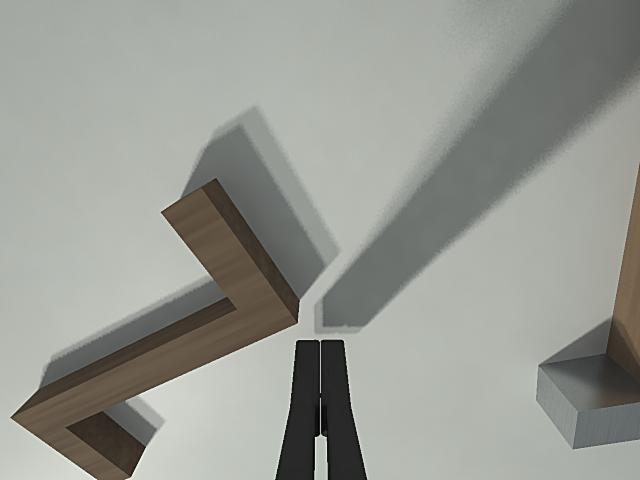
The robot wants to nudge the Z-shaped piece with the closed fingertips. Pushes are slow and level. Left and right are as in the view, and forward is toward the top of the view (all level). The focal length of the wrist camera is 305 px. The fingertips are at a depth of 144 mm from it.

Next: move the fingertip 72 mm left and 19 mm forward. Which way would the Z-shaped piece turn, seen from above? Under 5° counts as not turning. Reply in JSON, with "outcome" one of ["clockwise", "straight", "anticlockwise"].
{"outcome": "anticlockwise"}

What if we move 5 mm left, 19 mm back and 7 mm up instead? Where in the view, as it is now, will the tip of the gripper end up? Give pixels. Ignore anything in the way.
[310, 396]
